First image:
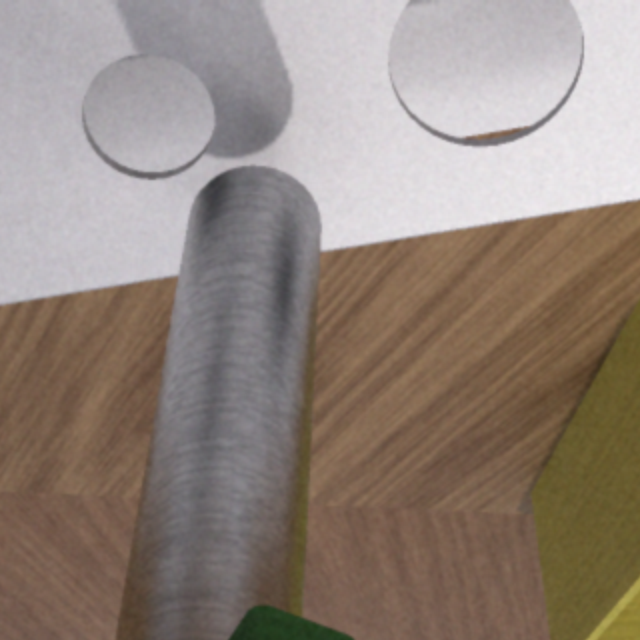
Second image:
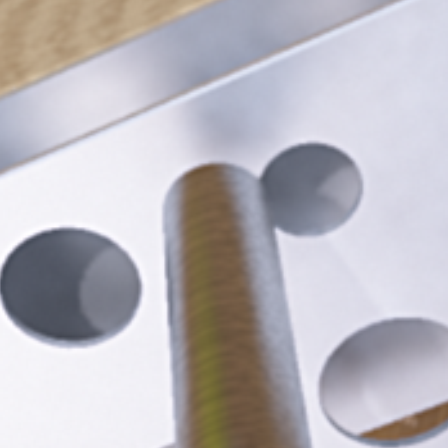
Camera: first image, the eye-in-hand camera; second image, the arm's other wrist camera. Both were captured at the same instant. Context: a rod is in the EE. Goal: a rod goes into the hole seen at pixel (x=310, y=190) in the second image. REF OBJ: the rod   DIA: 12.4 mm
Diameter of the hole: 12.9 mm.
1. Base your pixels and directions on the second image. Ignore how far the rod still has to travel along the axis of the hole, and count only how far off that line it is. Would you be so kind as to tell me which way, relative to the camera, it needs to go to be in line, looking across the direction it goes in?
Away from the camera
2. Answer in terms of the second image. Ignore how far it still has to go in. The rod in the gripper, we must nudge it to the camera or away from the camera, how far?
Away from the camera, 5.3 mm.
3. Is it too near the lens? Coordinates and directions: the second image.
Yes
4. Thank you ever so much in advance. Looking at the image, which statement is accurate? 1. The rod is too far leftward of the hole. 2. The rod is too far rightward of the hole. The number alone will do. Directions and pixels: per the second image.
1
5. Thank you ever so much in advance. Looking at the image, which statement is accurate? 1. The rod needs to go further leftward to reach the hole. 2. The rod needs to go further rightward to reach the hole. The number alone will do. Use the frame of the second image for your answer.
2
